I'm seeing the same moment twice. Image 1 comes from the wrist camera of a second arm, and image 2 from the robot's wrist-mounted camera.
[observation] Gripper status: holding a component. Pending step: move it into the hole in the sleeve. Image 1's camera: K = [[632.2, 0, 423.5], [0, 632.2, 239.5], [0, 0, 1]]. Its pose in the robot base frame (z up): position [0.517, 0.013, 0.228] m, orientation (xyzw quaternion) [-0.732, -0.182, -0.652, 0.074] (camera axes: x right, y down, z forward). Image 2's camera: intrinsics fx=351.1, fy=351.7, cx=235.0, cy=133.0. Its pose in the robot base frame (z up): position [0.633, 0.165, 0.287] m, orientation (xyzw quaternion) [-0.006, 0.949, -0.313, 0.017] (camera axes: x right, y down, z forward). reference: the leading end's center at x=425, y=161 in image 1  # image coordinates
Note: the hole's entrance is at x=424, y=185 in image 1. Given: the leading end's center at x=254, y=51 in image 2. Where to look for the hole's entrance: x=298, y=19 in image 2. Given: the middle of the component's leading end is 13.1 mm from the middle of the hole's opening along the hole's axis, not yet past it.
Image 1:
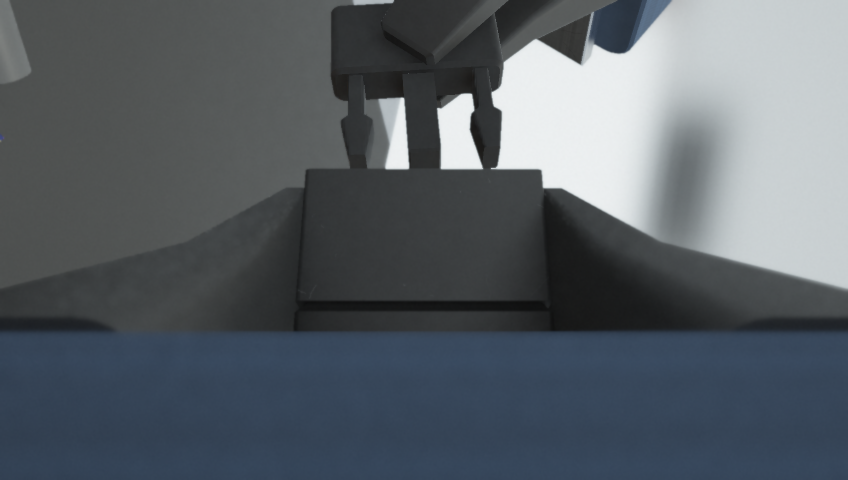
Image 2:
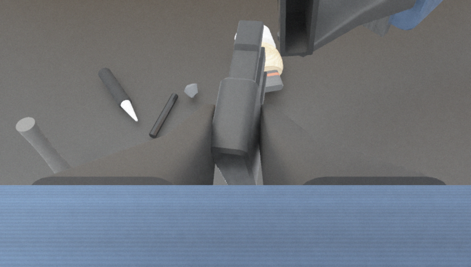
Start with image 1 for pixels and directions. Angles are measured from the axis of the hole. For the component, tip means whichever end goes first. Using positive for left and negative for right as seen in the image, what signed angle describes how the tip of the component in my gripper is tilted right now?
-4°
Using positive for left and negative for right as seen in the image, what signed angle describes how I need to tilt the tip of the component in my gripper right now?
4°
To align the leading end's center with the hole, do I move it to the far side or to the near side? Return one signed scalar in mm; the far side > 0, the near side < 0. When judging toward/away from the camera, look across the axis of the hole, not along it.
-15.5
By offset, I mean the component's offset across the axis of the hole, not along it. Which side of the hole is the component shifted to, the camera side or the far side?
The far side, 15.5 mm.
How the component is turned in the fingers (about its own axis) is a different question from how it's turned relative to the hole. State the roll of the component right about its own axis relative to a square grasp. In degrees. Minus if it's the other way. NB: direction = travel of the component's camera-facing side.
+6
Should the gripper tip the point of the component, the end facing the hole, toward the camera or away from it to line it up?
Away from it
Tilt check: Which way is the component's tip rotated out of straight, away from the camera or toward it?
The tip is rotated 8° toward the camera.
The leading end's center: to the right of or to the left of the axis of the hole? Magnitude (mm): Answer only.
0.2 mm right
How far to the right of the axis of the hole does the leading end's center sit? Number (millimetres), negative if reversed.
+0.2
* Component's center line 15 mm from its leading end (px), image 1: x=420, y=105
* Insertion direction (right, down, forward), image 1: [0.00, 0.93, -0.36]
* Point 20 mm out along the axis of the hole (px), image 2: x=302, y=65
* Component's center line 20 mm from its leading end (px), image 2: x=246, y=104
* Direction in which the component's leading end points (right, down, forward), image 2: [0.16, -0.92, 0.36]
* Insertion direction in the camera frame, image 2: [0.02, -0.89, 0.45]
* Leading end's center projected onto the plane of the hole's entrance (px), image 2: x=254, y=22
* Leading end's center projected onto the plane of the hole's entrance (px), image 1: x=425, y=220
